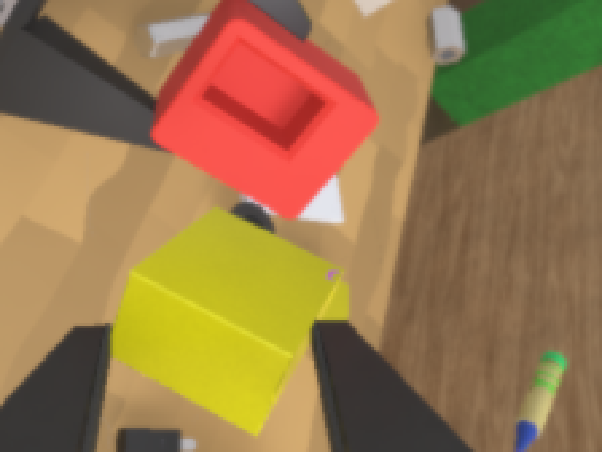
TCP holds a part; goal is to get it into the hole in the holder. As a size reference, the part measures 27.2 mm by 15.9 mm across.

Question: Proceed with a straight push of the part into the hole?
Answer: Not yet. Tilt the part's back end 21° right and 17° to the far side, pivoting on its leading end. Twist it 17° clockwise, as seen from its back end. Shift the part 5 mm right and 3 mm to the near side. Then guide it straight in.
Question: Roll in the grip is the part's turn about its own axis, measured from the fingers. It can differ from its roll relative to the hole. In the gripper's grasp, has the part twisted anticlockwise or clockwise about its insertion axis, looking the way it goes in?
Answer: Clockwise
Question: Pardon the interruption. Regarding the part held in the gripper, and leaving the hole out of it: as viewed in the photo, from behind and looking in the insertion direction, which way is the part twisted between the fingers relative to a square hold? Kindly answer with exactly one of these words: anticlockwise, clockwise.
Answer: clockwise
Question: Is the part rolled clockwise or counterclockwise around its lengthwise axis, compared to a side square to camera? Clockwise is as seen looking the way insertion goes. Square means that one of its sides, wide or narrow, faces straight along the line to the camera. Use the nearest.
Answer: Counterclockwise
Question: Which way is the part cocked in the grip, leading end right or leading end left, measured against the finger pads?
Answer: Right
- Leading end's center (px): (265, 271)
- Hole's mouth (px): (265, 102)
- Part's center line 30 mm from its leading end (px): (203, 343)
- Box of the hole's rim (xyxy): [200, 45, 328, 154]
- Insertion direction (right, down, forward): [-0.07, -0.53, 0.85]
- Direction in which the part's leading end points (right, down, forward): [0.33, -0.29, 0.90]
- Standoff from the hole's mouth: 71 mm
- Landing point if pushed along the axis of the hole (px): (247, 116)
